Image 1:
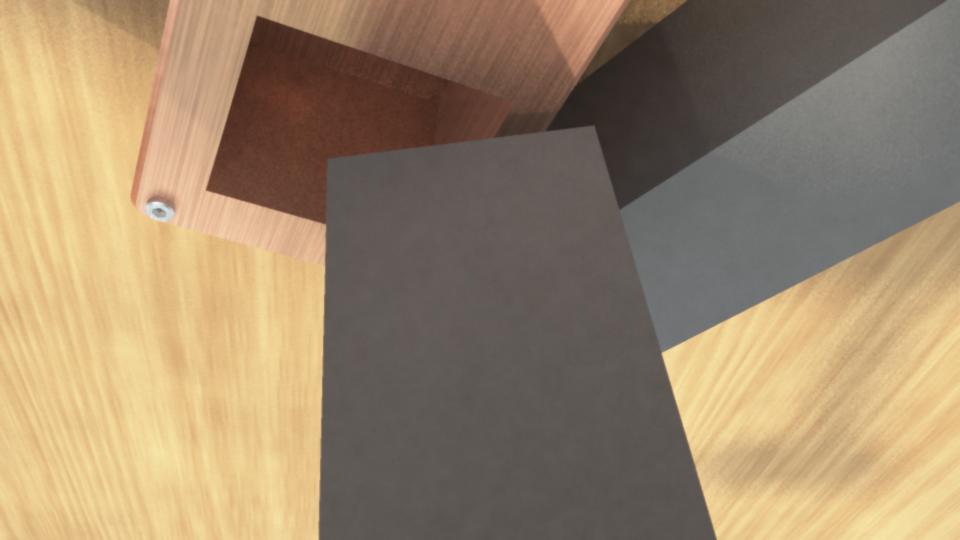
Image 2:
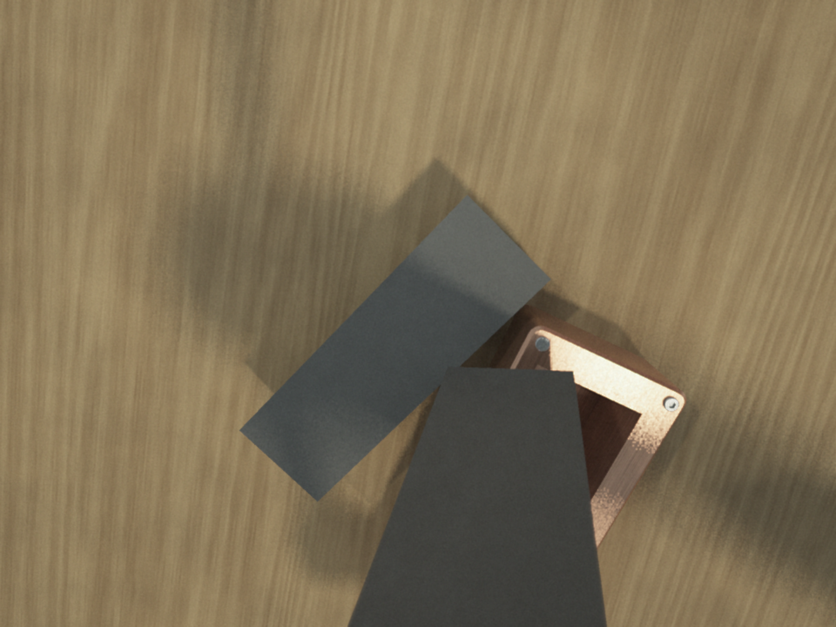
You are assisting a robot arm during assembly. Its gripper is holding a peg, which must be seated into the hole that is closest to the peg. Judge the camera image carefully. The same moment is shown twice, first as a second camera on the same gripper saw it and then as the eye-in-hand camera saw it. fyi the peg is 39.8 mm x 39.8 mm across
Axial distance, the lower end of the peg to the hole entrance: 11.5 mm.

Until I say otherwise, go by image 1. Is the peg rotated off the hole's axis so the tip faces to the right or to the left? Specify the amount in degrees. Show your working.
Tip at x=472, y=240
50 mm back along its center line: x=507, y=506
If it were straight, that would be at x=458, y=532
The difference has a component of 42.2 px to the right
At about 7.74 px/mm, that's 42.2 / 7.74 = 5.5 mm
Its back end leans asin(5.5 / 50) = 6° that way, so its tip points to the left
=> Left, 6°
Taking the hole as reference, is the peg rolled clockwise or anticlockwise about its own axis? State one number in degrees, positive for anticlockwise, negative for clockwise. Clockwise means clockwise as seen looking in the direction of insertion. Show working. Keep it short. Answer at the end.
Across its tip, its midline runs from x=350, y=255 to x=594, y=224
Matched to the hole, that would run from x=354, y=211 to x=581, y=266
So it's rolled about 27° anticlockwise
=> 27
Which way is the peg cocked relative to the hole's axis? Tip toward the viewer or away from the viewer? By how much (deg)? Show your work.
Tip at x=472, y=240
50 mm back along its center line: x=507, y=506
If it were straight, that would be at x=458, y=532
The difference has a component of 24.4 px toward the viewer
At about 3.37 px/mm, that's 24.4 / 3.37 = 7.2 mm
Its back end leans asin(7.2 / 50) = 8° that way, so its tip points away from the viewer
=> Away, 8°
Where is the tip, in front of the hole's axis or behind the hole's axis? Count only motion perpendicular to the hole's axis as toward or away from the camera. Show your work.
Image 1: tip at x=472, y=240, hole at x=351, y=148
Image 2: tip at x=509, y=423, hole at x=562, y=438
Let g be the gap along the axis, d the offset away from image 1's camera, and s the offset to the right in image 1
s ≈ 21.0 mm
In image 1 it looks 11.2 mm out along the axis: 0.72 g + 0.7 d - 0.06 s = 11.2
In image 2 it looks -10.1 mm out along the axis: 0.43 g - 0.75 d - 0.5 s = -10.1
Solving: g = 11.4 mm, d = 6.0 mm
=> Behind
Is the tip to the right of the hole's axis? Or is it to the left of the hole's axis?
Right
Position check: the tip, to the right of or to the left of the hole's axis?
Right
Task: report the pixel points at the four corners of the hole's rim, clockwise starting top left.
x=256, y=15, x=514, y=102, x=425, y=252, x=205, y=190
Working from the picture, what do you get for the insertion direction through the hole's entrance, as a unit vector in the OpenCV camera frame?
[0.03, -0.78, 0.62]
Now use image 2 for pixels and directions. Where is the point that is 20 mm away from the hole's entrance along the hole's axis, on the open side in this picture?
x=573, y=464
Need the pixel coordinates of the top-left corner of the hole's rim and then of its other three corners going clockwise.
x=537, y=364, x=642, y=413, x=586, y=508, x=485, y=461
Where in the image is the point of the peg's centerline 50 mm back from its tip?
x=498, y=524
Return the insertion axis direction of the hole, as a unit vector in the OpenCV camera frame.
[0.08, -0.20, 0.98]
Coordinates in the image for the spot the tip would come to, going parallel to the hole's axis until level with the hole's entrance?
x=506, y=411
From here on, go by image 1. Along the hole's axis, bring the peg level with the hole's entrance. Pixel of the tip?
x=475, y=188
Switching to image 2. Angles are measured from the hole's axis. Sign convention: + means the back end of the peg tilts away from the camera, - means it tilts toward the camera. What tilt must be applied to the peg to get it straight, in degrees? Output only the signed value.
-4
